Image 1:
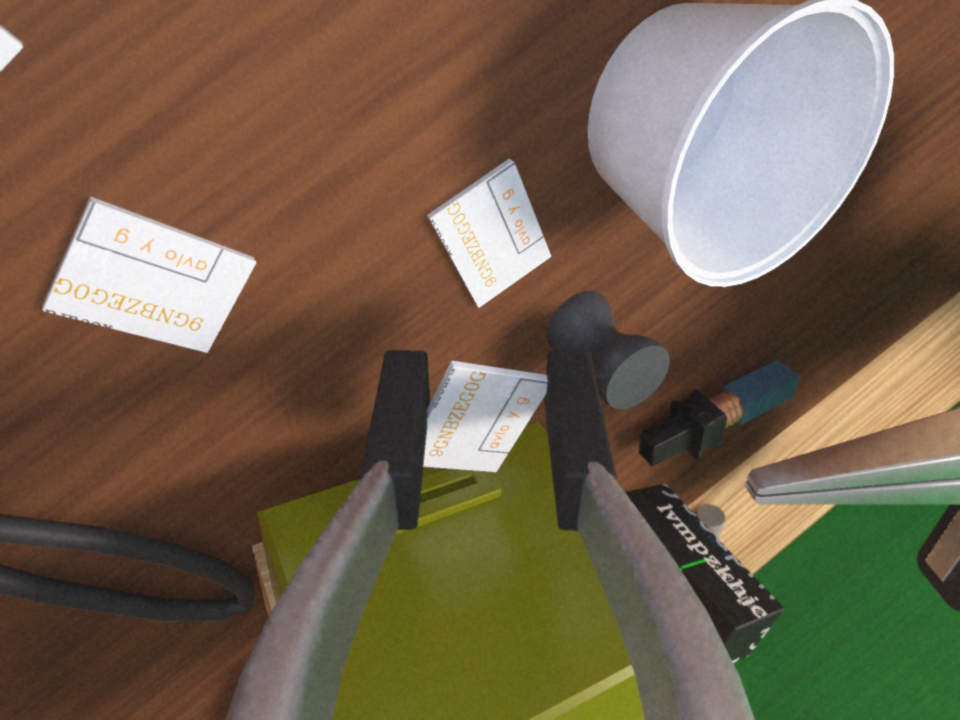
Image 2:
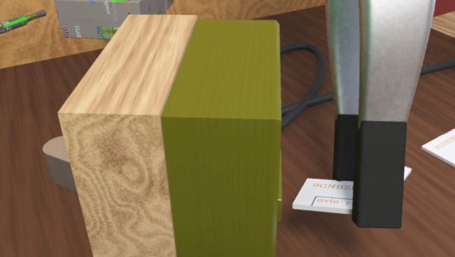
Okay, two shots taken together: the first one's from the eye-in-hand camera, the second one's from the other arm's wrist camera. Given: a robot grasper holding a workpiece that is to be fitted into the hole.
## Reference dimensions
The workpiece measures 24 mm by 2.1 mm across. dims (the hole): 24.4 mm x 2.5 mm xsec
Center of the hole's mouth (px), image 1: (429, 493)
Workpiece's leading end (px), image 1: (450, 465)
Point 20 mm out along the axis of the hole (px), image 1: (432, 434)
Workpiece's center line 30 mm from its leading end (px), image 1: (500, 377)
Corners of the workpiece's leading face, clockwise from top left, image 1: (402, 458), (493, 465), (495, 472), (404, 465)
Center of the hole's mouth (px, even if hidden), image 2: (281, 183)
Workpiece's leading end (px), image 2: (300, 192)
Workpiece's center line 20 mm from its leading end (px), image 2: (349, 196)
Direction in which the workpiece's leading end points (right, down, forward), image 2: [-0.92, -0.03, 0.39]
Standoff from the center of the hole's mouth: 7.6 mm
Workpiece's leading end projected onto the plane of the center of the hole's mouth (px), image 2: (281, 192)
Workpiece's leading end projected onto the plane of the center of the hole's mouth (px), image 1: (449, 487)
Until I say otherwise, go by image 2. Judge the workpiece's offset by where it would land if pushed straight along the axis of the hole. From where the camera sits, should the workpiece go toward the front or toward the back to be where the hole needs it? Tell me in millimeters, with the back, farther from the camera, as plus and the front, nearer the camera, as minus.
+4.0 mm
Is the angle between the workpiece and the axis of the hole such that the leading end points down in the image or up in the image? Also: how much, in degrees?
Up, 2°
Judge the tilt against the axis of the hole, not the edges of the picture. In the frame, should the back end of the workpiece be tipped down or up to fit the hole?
up
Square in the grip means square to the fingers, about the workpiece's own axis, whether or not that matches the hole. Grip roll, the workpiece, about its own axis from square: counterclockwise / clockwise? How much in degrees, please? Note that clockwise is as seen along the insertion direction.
Counterclockwise, 14°
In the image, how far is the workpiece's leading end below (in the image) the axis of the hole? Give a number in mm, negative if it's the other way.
3.4
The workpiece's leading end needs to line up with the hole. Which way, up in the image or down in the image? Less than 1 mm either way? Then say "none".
Up
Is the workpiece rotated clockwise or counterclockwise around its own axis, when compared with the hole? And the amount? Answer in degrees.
Clockwise, 14°
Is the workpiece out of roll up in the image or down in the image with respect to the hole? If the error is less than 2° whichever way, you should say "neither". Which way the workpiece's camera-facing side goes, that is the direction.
Up
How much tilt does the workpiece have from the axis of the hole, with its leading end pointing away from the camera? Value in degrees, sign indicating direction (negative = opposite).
18
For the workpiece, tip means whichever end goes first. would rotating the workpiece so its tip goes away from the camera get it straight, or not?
no
